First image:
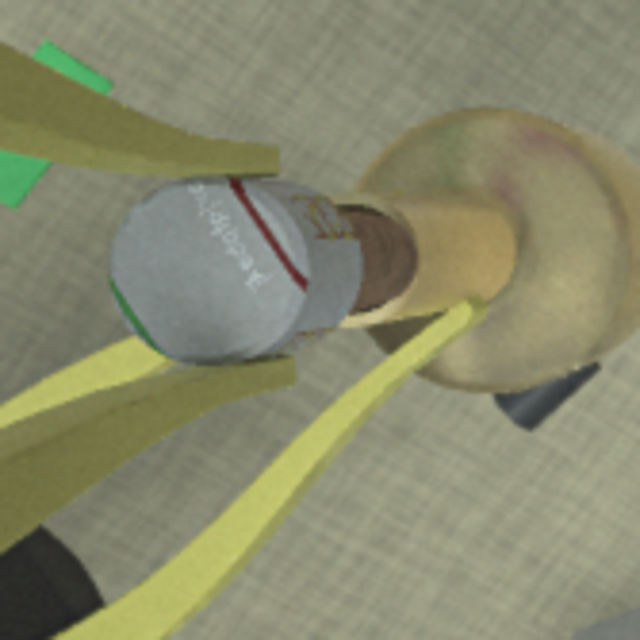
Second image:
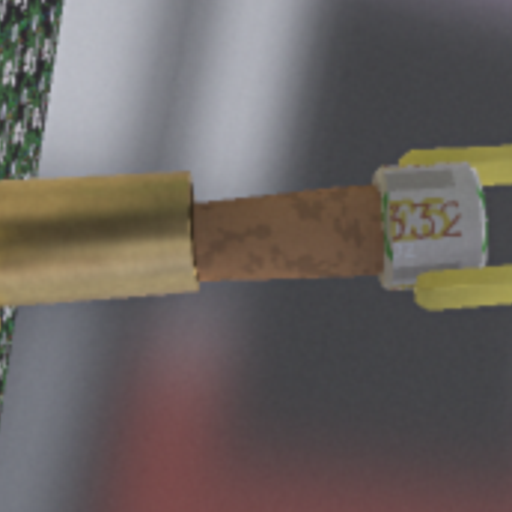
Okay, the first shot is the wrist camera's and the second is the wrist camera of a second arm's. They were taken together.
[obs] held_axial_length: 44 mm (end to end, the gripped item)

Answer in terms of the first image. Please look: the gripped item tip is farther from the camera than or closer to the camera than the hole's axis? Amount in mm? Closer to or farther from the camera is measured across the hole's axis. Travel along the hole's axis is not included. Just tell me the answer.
Closer, 2.8 mm
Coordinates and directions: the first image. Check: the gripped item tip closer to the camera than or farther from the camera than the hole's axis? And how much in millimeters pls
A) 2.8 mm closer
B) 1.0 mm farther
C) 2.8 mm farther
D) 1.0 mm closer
A
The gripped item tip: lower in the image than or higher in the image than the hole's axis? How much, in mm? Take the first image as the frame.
Lower, 0.3 mm
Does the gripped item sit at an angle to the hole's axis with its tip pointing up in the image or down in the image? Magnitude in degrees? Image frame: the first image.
0°
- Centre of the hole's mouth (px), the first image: (350, 259)
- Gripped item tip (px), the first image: (372, 259)
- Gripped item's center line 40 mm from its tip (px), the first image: (223, 269)
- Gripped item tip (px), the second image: (196, 242)
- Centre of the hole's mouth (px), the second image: (193, 230)
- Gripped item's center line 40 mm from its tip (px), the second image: (452, 224)
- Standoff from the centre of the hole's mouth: 0.2 mm
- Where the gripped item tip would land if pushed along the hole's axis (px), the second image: (195, 242)
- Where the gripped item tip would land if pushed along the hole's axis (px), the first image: (372, 259)
